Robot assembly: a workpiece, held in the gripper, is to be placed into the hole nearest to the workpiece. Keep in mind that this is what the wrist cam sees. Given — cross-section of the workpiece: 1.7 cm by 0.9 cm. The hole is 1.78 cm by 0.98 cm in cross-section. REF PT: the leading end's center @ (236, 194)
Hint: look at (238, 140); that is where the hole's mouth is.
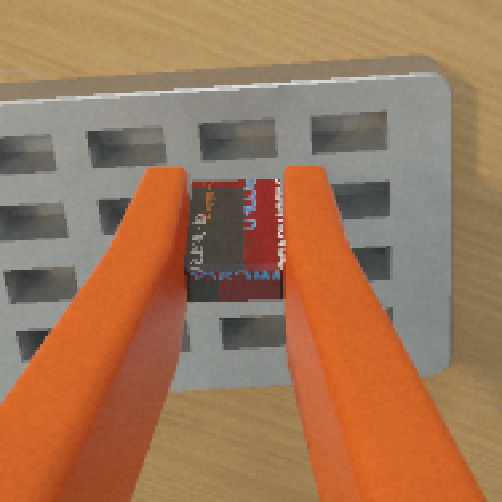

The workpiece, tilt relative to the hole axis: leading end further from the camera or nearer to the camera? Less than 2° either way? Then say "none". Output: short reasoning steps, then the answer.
If it were straight, the workpiece would be seen about 30° from end-on
It's seen about 42° from end-on
Its tail end leans 42 - 30 = 12° further from the camera, so its leading end points nearer to the camera
Final answer: nearer

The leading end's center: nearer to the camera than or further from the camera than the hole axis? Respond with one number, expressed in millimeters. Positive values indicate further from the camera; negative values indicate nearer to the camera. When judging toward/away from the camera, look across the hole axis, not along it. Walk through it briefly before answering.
Leading end at (236, 194), hole at (238, 140)
Gap along the axis ≈ 28.6 mm
Pushed straight in, it lands at (241, 131)
Its miss has a component of 9.4 px nearer to the camera
Scale that way ≈ 3.91 px/mm
Offset = 9.4 / 3.91 = 2.4 mm
Final answer: -2.4
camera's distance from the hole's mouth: 18.0 cm
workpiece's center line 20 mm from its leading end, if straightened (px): (232, 253)
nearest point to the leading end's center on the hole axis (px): (233, 204)
